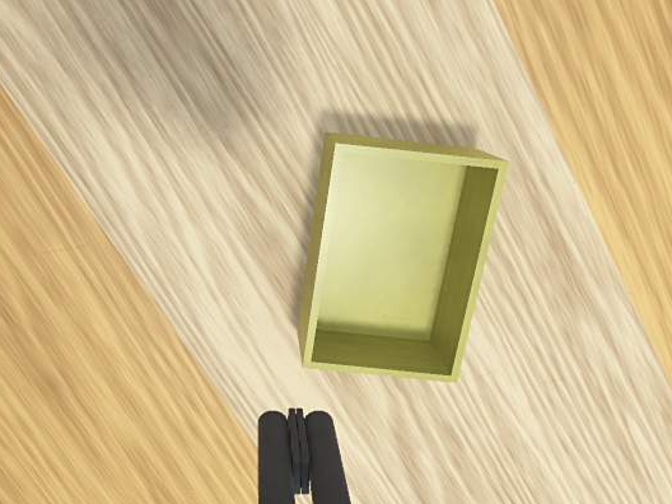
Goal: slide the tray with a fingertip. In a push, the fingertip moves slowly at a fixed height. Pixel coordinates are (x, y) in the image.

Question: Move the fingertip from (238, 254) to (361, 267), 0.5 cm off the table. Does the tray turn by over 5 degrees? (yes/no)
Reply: yes
